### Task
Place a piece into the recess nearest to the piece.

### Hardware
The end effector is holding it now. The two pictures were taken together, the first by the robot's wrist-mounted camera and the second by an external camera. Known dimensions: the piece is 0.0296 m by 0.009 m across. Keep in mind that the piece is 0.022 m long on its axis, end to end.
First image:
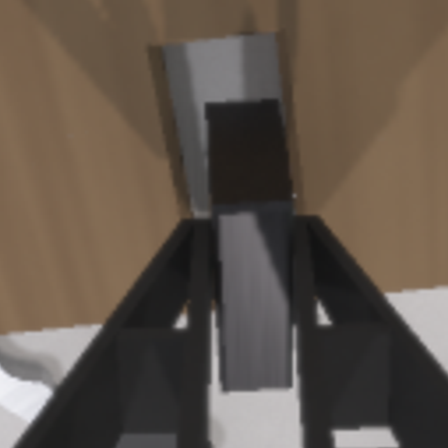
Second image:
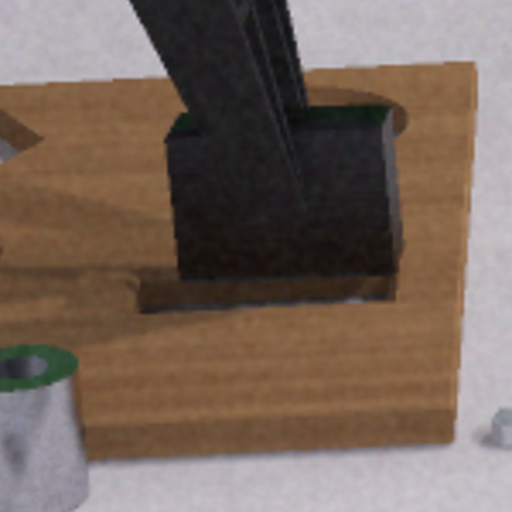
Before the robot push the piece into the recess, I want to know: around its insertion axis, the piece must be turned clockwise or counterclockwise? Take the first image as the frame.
Counterclockwise
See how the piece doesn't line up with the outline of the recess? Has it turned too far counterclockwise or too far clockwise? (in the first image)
clockwise
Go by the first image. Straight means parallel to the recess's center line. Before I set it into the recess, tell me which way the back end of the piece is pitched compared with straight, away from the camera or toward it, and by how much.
Toward the camera by 1.6°
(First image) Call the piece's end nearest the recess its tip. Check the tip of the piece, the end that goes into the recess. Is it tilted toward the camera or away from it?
Away from it
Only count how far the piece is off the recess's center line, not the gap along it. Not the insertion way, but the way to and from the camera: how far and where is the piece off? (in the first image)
4 mm too far from the camera
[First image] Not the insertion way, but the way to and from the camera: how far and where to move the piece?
4 mm closer to the camera
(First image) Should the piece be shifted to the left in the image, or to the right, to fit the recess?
It should be shifted to the left.
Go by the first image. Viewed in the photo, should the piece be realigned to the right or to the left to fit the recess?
Left
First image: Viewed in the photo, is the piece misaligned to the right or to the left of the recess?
Right
